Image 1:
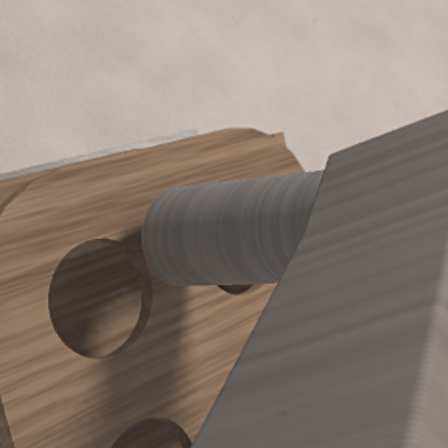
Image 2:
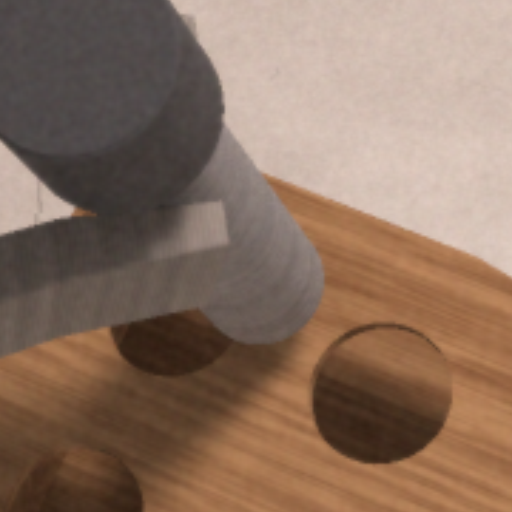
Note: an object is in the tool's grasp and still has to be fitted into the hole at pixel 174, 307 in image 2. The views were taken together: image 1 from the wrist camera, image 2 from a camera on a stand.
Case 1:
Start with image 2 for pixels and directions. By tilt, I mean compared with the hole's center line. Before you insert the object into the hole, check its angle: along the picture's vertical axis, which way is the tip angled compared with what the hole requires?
Up
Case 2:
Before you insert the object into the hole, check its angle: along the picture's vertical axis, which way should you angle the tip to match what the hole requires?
Down
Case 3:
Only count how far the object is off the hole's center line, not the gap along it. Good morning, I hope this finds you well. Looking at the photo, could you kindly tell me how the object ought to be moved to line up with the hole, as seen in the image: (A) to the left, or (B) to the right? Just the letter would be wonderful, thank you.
A
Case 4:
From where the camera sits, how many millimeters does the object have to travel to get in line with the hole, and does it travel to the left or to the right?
13.8 mm, to the left
